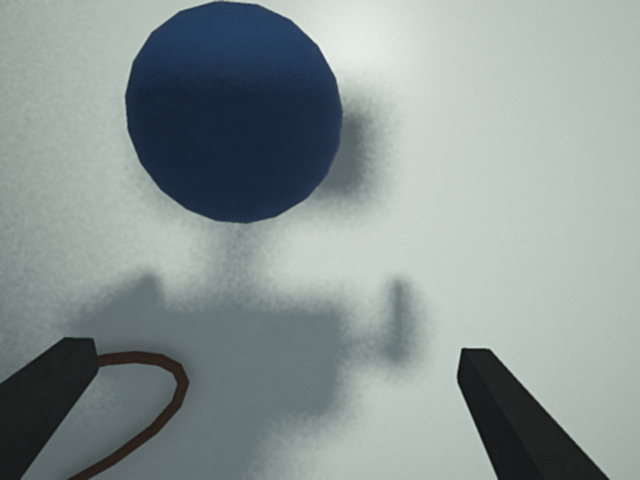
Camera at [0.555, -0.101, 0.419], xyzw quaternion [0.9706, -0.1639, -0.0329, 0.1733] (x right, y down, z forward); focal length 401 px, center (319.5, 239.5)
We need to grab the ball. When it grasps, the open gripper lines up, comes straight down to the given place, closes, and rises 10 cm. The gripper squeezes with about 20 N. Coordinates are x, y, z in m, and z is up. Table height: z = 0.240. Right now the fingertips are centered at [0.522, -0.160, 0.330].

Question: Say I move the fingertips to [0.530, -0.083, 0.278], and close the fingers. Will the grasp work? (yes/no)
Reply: yes
